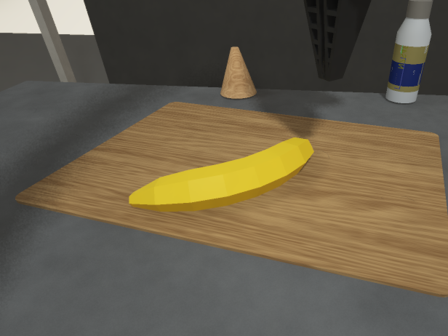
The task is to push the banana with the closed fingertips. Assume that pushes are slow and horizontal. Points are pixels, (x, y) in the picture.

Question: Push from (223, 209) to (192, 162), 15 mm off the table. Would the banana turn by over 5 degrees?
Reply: Yes
